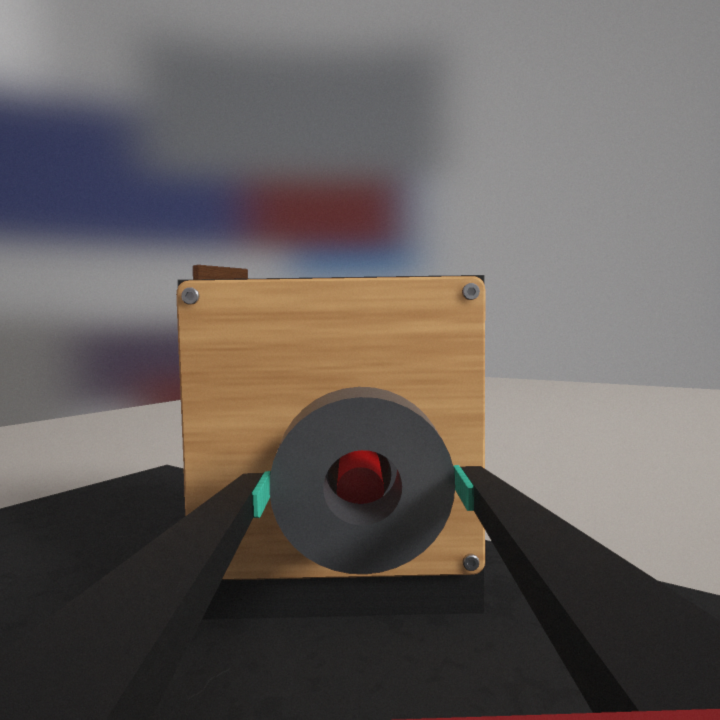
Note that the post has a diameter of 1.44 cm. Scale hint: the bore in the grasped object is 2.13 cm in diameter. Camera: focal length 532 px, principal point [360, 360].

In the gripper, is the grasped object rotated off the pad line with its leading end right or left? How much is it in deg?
Left, 1°
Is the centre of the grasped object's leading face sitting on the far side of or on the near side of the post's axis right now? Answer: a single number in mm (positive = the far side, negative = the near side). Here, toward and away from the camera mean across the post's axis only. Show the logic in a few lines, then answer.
Leading end at [361, 469], post at [360, 490]
Gap along the axis ≈ 3.5 mm
Pushed straight on, it lands at [360, 466]
Its miss has a component of 24.1 px to the near side
Scale that way ≈ 3.24 px/mm
Offset = 24.1 / 3.24 = 7.4 mm
So: -7.4
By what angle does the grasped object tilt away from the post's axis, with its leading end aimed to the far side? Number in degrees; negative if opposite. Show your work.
If it were straight, the grasped object would be seen about 16° from end-on
It's seen about 20° from end-on
Its back end leans 20 - 16 = 4° to the far side, so its leading end points to the near side
So: -4
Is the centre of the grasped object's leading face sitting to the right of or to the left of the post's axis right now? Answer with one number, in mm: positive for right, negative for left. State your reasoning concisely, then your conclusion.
Leading end at [361, 469], post at [360, 490]
Gap along the axis ≈ 3.5 mm
Pushed straight on, it lands at [360, 466]
Its miss has a component of 1.6 px right
Scale that way ≈ 3.31 px/mm
Offset = 1.6 / 3.31 = 0.5 mm
So: 0.5
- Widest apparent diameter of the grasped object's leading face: 170 px
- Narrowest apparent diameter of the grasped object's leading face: 161 px
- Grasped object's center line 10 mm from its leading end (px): [362, 482]
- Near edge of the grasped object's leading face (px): [357, 386]
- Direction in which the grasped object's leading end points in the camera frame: [-0.03, -0.15, 0.99]
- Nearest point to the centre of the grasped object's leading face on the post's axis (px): [360, 494]
